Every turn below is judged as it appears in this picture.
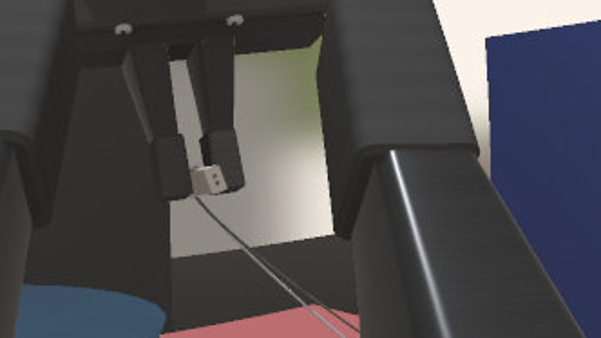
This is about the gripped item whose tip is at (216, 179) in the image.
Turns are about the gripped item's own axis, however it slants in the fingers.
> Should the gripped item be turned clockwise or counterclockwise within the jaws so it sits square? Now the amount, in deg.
clockwise, 13°

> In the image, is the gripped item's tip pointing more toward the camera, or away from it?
toward

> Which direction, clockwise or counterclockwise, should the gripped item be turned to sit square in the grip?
clockwise
